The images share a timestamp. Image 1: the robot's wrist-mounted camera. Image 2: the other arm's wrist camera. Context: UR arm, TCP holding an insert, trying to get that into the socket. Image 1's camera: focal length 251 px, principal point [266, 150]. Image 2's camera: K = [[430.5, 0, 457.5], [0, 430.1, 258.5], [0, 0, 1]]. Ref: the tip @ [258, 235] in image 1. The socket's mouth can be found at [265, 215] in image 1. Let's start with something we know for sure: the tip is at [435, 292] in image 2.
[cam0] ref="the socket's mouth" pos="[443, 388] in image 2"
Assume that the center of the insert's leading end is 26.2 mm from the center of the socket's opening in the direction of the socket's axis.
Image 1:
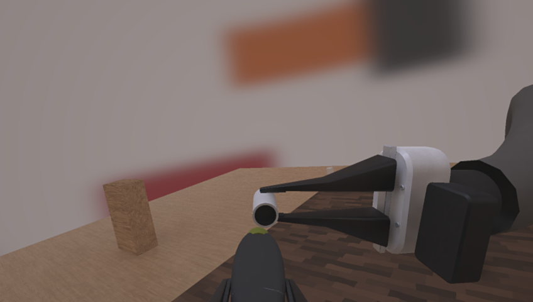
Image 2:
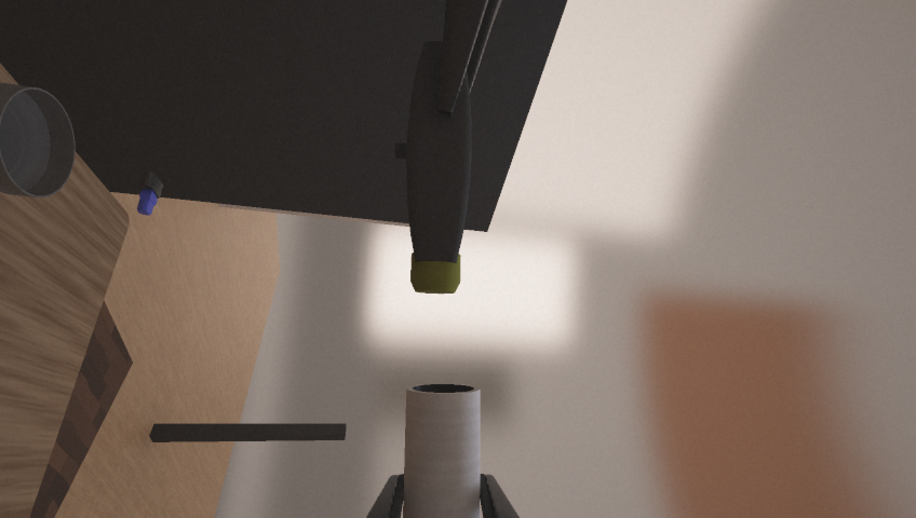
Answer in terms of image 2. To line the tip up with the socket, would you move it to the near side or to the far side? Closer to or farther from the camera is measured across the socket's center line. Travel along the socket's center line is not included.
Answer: near side

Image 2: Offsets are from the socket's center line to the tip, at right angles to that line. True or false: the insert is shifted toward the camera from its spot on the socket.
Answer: False

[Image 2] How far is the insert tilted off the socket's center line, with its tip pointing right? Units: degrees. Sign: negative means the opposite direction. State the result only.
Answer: -0.7
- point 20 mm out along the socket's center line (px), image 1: [266, 227]
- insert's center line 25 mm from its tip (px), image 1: [258, 256]
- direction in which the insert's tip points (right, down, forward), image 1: [-0.03, -0.14, 0.99]
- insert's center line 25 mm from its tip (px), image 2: [437, 208]
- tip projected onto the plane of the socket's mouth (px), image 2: [433, 385]
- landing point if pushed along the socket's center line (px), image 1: [258, 218]

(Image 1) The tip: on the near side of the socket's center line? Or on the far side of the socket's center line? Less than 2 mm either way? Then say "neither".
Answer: far side

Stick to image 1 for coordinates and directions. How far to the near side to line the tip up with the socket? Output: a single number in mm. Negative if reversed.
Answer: 2.4
